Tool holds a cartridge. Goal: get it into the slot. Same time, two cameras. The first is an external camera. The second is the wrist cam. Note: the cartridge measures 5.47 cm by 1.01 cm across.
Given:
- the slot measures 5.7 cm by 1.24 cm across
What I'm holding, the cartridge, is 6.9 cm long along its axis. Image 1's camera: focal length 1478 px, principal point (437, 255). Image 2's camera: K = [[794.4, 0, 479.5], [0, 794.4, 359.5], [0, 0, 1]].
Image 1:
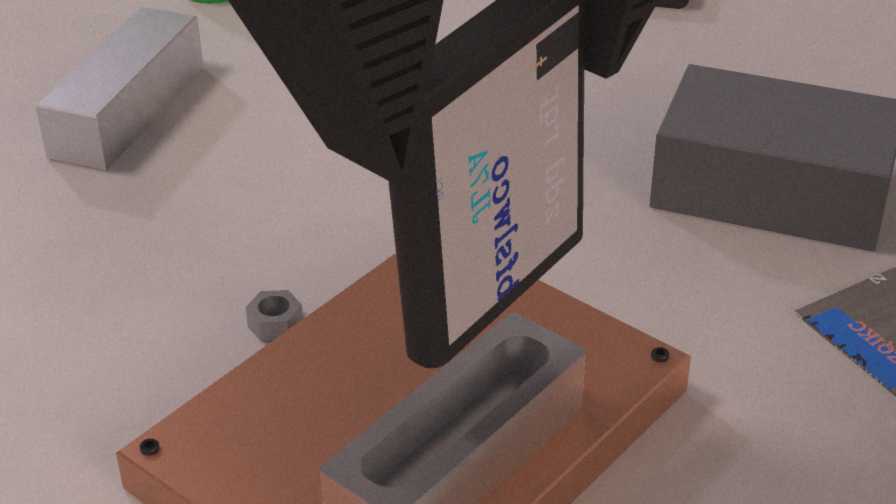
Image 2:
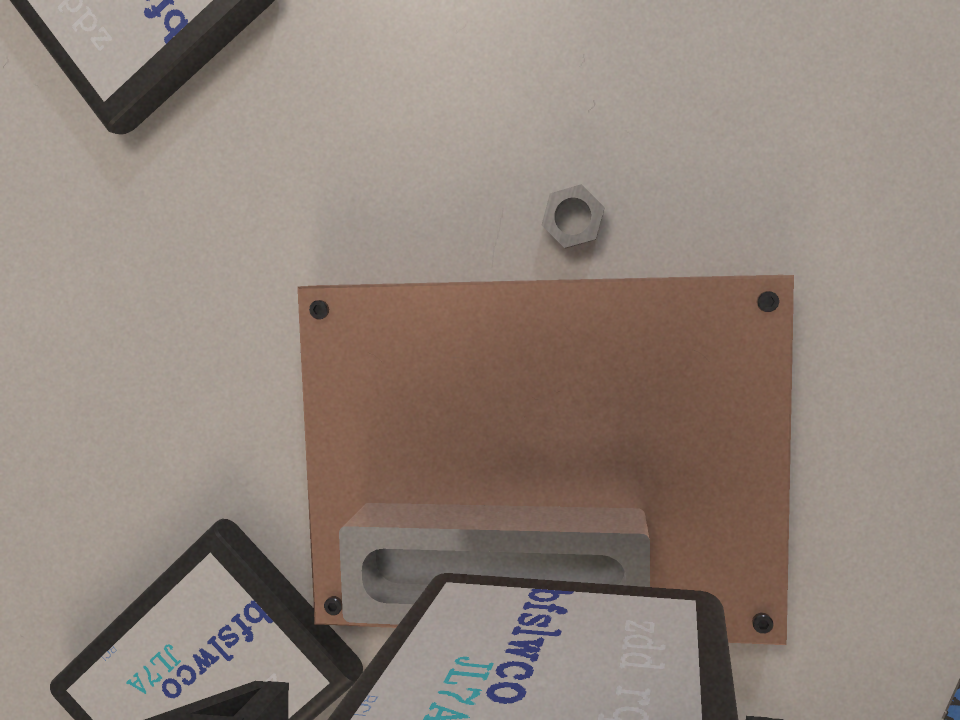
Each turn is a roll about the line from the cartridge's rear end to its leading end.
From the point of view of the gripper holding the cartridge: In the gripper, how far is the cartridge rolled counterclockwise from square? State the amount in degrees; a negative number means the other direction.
+3.9
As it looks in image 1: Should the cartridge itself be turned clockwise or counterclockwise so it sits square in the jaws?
Clockwise
